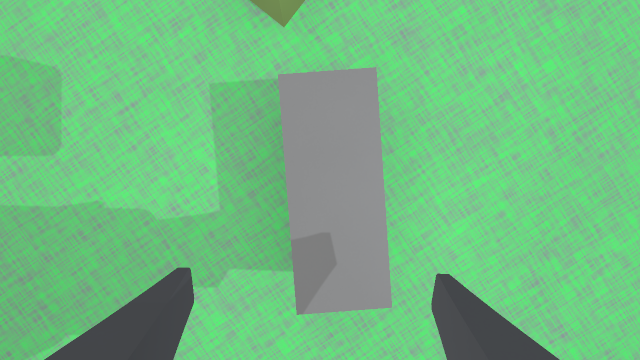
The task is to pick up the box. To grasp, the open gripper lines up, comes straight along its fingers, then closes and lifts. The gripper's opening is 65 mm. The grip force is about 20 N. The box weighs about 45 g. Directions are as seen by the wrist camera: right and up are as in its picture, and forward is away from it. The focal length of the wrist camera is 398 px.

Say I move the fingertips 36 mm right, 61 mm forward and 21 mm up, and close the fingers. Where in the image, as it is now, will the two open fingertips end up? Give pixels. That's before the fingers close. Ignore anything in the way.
(324, 197) and (477, 201)

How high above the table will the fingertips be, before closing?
35 mm

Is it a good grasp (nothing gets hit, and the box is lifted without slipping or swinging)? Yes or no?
No

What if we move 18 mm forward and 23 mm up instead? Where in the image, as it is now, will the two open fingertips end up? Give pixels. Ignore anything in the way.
(210, 194) and (417, 199)

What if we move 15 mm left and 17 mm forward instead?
(163, 269) and (371, 274)

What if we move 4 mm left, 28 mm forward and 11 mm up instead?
(207, 230) and (398, 235)

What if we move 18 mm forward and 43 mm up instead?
(210, 131) and (417, 137)
